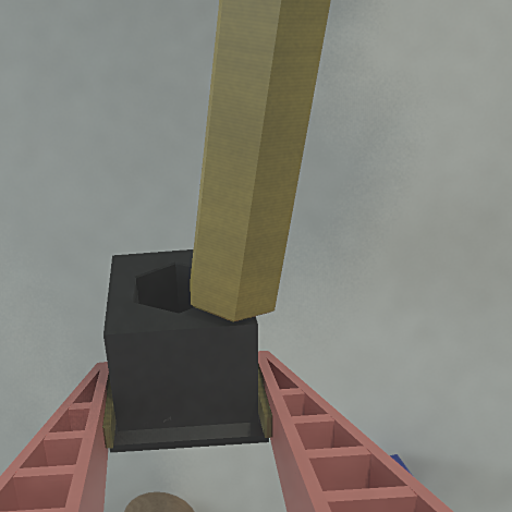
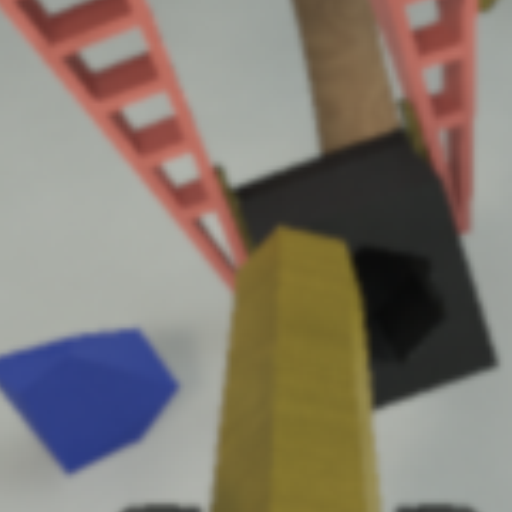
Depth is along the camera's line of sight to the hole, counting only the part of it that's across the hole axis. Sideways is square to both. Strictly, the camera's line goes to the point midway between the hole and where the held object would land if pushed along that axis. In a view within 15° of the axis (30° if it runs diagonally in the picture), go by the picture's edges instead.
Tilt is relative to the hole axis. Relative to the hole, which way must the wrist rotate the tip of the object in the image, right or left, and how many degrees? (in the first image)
Right, 8 degrees

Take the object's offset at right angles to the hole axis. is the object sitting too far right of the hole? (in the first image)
yes

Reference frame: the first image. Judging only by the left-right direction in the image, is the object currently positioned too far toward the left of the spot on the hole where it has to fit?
No

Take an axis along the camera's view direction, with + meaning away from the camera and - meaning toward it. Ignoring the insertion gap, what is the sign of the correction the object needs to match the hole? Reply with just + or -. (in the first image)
+

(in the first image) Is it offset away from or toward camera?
Toward

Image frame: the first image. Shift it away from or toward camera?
Away

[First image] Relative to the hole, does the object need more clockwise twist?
No.

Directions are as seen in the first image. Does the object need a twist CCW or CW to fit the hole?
It needs a 3° twist CCW.

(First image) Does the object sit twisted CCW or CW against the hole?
It sits twisted 3° CW.
